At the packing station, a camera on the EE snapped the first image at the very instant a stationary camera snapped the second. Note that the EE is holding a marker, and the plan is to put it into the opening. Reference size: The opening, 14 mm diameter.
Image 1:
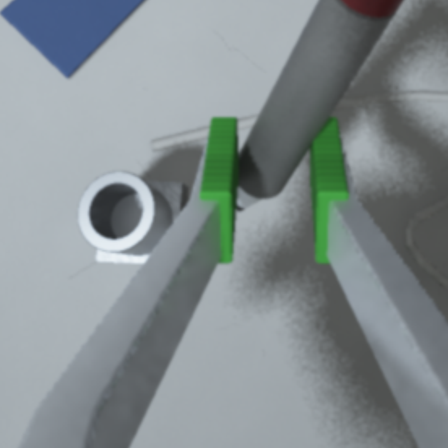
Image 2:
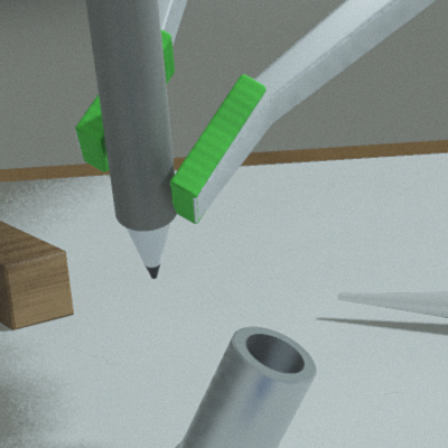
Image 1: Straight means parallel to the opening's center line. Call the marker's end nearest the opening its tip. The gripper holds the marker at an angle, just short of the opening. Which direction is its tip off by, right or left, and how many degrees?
Left, 17 degrees
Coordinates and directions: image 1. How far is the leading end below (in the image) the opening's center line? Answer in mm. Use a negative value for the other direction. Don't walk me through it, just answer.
-0.3
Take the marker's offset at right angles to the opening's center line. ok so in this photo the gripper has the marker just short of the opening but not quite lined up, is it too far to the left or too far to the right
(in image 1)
too far to the right
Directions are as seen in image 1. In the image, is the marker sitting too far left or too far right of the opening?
Right
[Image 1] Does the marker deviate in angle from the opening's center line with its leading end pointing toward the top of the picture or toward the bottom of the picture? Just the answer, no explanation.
Down
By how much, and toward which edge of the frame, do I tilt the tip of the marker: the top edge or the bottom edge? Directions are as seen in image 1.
22° toward the top edge
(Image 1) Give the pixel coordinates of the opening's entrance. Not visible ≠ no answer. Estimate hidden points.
(116,210)
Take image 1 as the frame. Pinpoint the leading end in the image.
(239,209)
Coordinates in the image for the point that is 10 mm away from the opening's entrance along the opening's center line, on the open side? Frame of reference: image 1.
(108,207)
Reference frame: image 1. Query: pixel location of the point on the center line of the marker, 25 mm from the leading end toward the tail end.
(267,160)
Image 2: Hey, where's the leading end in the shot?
(154,277)
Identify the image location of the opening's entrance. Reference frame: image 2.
(275,353)
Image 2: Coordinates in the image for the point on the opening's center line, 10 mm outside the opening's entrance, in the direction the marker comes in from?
(293,316)
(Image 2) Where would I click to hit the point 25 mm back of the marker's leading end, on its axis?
(143,188)
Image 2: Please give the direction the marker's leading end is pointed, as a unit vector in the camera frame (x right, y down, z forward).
[0.06, 0.73, 0.69]
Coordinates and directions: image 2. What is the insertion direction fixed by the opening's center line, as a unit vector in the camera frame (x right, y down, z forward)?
[-0.37, 0.80, 0.47]
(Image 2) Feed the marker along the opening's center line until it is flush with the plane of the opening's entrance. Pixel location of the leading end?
(151,282)
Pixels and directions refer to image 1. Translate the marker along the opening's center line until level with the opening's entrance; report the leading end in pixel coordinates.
(239,209)
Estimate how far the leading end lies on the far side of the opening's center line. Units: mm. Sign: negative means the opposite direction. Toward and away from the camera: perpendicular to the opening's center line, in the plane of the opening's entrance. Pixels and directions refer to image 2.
5.4
